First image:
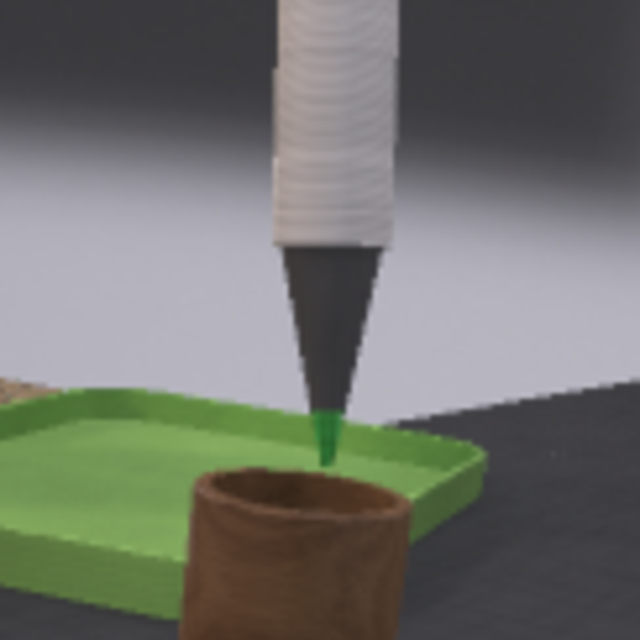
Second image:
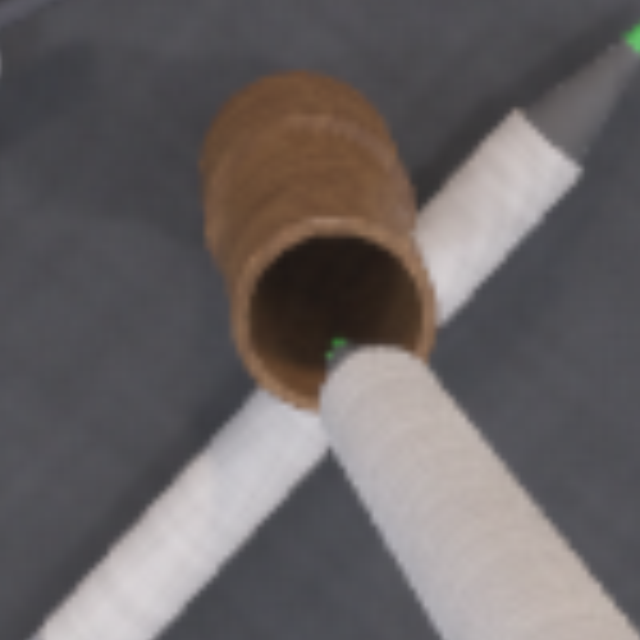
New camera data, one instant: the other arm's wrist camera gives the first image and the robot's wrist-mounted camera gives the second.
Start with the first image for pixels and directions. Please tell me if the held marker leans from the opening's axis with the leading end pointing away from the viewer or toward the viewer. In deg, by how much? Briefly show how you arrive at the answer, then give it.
If it were straight, the held marker would be seen about 80° from end-on
It's seen about 84° from end-on
Its rear end leans 84 - 80 = 4° away from the viewer, so its leading end points toward the viewer
=> 4° toward
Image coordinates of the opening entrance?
[303, 490]
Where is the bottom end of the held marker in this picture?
[326, 465]
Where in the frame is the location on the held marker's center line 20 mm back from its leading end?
[331, 277]
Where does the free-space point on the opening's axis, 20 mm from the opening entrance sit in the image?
[325, 303]
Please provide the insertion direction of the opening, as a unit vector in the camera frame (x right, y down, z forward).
[-0.13, 0.95, 0.30]
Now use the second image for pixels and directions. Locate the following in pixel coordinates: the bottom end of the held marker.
[337, 345]
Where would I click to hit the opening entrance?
[335, 317]
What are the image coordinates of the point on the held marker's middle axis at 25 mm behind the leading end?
[383, 412]
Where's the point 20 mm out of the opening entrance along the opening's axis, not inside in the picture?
[351, 382]
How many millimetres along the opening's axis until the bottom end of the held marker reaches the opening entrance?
2.9 mm
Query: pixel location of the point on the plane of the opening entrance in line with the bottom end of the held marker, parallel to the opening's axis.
[335, 336]
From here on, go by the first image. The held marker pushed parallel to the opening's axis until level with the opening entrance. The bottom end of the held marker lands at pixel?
[323, 492]
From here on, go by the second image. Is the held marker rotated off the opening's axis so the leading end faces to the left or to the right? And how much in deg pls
7° left
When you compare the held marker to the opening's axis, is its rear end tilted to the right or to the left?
Right
